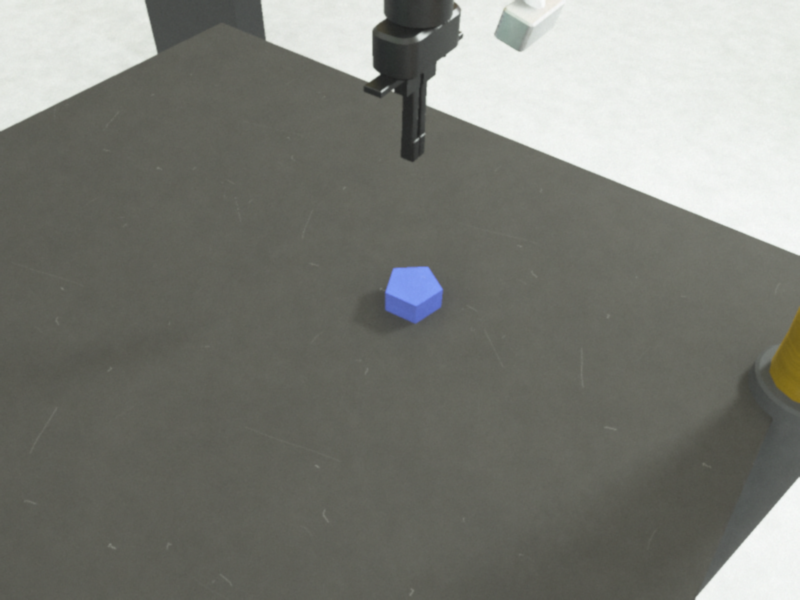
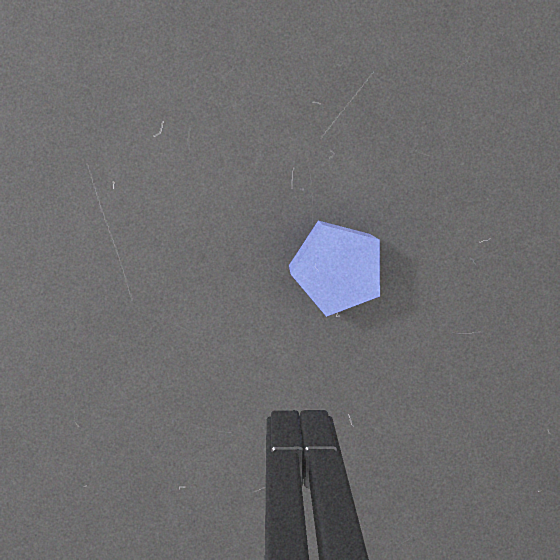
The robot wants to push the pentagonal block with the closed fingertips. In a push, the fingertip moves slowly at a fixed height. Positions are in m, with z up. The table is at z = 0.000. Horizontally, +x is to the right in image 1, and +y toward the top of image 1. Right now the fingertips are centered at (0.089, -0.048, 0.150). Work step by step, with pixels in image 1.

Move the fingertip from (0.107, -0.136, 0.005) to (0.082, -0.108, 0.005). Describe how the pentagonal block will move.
Center of mass: (412, 293)
Path: (426, 333) to (400, 311)
Looking along the push, its line passes 0.021 m left of the center of mass.
Pushing on the left turns it clockwise.
Answer: It slides, and turns clockwise by about 30° (seen from above).
